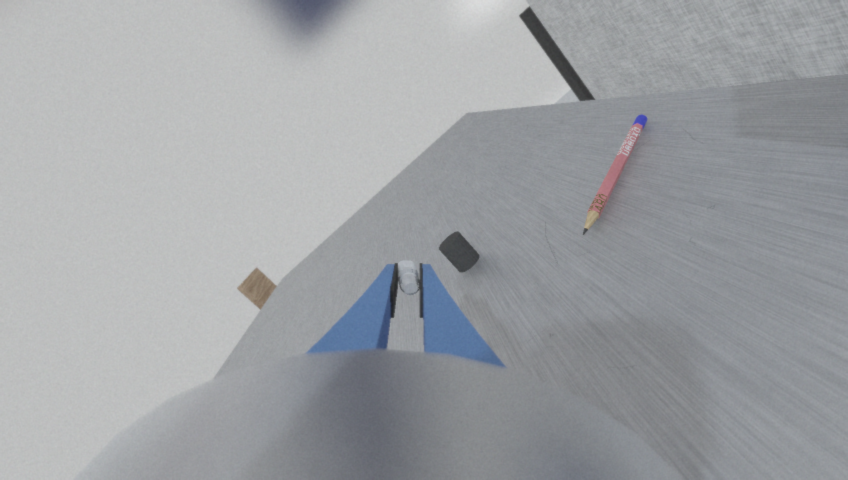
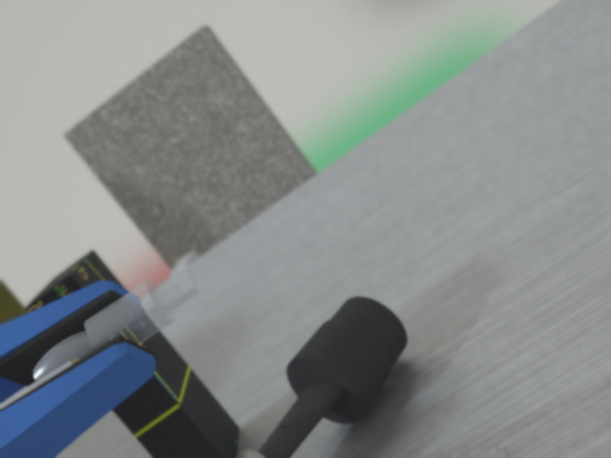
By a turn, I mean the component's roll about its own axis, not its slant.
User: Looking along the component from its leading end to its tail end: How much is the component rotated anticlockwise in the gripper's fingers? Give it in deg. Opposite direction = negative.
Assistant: 0
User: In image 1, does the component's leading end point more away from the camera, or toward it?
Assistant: away
